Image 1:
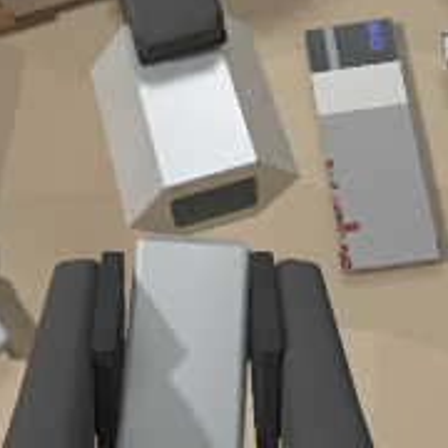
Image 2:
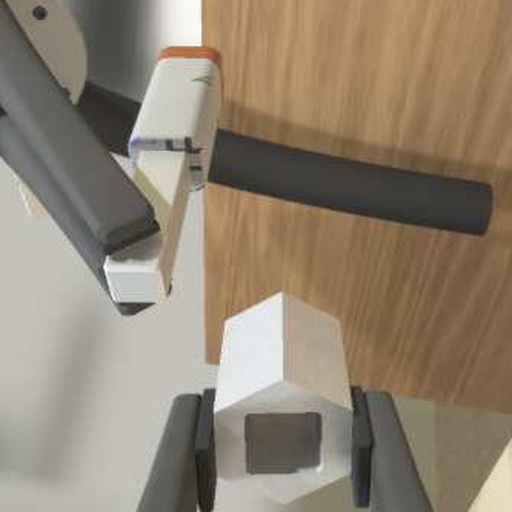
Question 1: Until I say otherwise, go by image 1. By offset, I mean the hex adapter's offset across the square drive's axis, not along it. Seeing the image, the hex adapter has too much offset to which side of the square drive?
The right

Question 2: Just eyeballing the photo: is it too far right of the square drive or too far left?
It's too far right.

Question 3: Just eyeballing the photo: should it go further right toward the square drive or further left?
It should go further left.

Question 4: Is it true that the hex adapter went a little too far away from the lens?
Yes

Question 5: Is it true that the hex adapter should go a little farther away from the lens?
No

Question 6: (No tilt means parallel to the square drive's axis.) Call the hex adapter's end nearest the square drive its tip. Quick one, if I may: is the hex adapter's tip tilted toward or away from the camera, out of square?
Toward

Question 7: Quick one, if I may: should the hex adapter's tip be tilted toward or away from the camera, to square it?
Away

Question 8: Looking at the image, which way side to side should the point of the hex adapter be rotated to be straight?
Left
